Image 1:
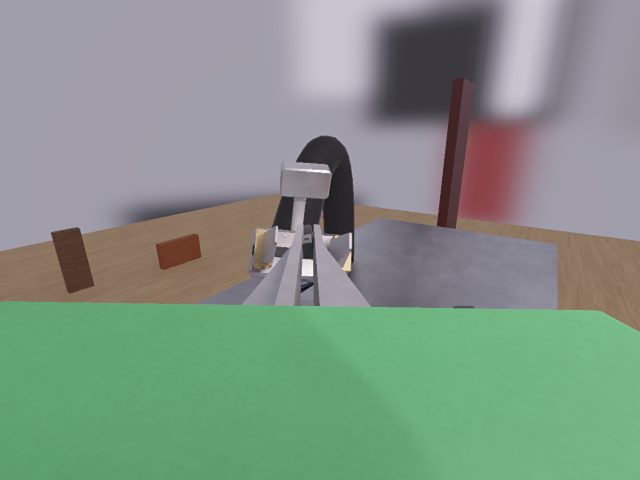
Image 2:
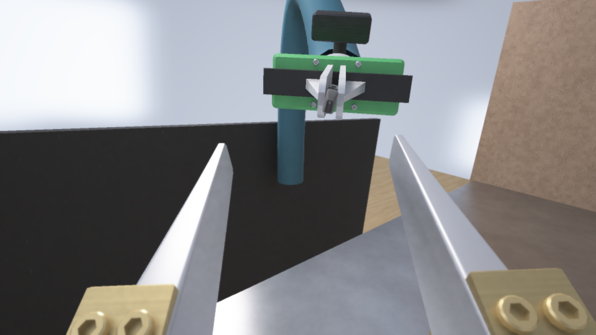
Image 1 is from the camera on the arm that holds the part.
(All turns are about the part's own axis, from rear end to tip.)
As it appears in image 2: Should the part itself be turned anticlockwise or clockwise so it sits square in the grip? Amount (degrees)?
10° anticlockwise

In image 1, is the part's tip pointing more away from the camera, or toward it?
Away
